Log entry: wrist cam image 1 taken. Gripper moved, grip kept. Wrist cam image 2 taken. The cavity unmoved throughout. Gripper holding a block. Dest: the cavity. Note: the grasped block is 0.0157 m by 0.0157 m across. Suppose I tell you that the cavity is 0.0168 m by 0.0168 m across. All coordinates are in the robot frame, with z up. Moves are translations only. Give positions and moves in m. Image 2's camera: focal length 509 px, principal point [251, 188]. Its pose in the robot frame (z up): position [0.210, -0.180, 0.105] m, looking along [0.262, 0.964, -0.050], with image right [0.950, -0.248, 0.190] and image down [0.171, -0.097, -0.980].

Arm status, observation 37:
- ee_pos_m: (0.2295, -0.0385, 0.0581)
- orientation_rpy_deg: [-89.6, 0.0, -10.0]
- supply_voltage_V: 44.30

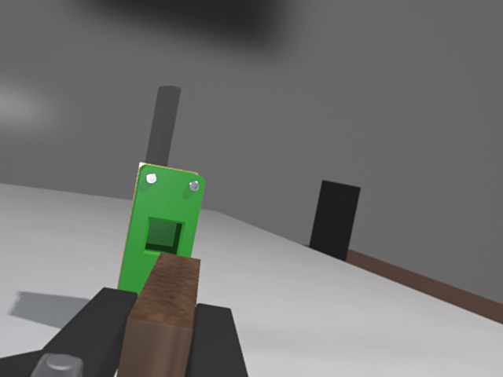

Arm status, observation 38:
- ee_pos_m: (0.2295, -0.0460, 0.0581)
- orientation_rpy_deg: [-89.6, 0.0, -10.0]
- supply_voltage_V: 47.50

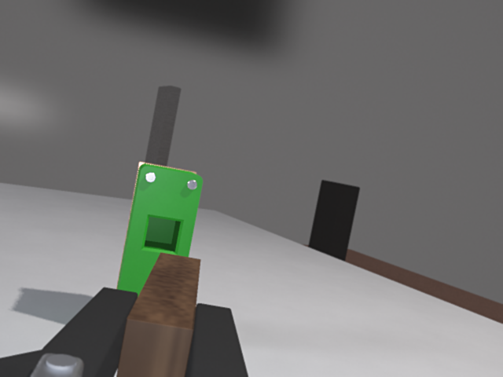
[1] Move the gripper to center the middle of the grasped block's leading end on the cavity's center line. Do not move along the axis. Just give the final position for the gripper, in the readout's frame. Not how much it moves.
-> (0.2296, -0.0460, 0.0599)
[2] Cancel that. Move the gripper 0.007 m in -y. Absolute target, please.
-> (0.2295, -0.0530, 0.0581)
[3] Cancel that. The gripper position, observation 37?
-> (0.2295, -0.0385, 0.0581)
